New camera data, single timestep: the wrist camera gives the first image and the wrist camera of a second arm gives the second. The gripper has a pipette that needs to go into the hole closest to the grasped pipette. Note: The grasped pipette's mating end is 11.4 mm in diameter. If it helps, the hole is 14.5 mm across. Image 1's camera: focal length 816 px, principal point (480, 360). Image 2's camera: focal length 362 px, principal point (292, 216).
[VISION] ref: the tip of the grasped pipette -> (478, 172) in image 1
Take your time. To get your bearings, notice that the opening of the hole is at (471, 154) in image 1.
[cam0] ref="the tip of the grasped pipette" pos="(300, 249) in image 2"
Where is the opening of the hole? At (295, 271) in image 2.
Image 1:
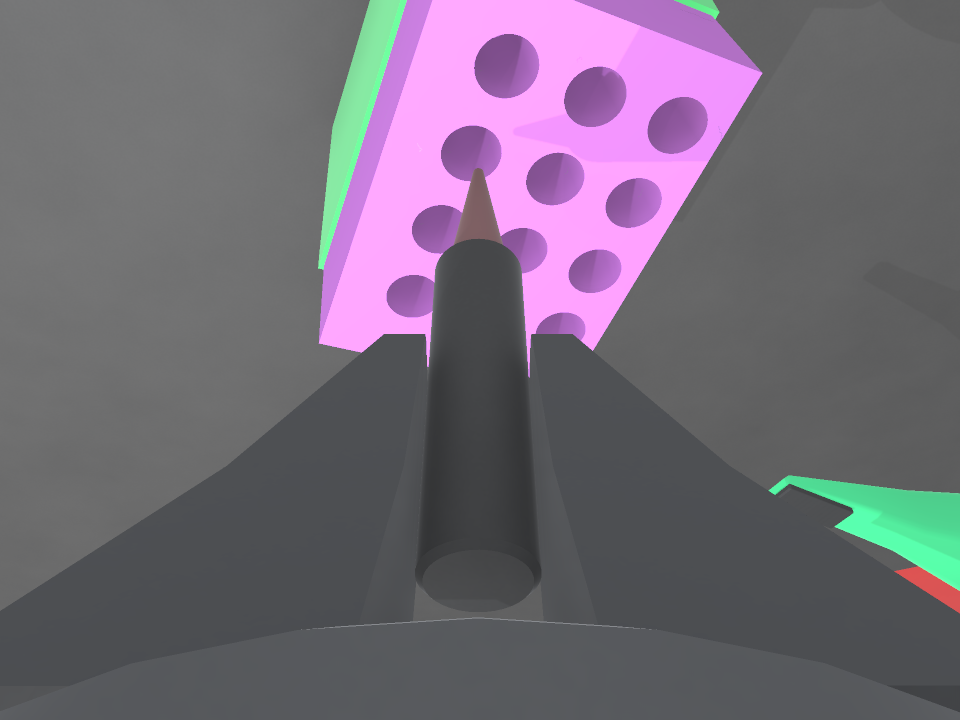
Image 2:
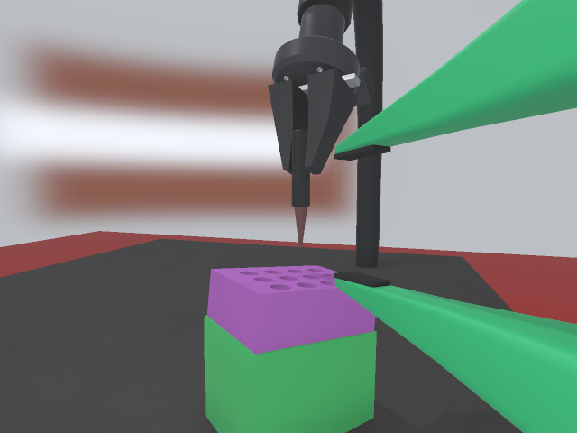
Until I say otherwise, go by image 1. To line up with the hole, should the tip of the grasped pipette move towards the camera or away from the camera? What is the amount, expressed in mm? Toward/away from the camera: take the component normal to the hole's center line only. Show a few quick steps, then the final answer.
Image 1: tip at (478, 172), hole at (471, 154)
Image 2: tip at (300, 249), hole at (295, 271)
Let g be the gap along the axis, d the offset away from image 1's camera, and s the offset to the right in image 1
s ≈ 0.7 mm
In image 1 it looks 4.1 mm out along the axis: 0.47 g + 0.88 d = 4.1
In image 2 it looks 19.1 mm out along the axis: 0.98 g - 0.17 d - 0.07 s = 19.1
Solving: g = 18.6 mm, d = -5.3 mm
Final answer: Away, 5.3 mm
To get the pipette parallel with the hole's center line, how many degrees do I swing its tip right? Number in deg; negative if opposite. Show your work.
Tip at (478, 172)
50 mm back along its center line: (478, 320)
If it were straight, that would be at (508, 318)
The difference has a component of 29.4 px left
At about 5.89 px/mm, that's 29.4 / 5.89 = 5.0 mm
Its rear end leans asin(5.0 / 50) = 6° that way, so its tip points right
Final answer: -6
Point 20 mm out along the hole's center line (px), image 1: (480, 197)
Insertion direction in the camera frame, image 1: [-0.10, -0.67, 0.74]
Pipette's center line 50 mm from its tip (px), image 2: (300, 190)
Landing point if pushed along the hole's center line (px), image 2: (298, 270)
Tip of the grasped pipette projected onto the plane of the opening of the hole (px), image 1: (470, 133)
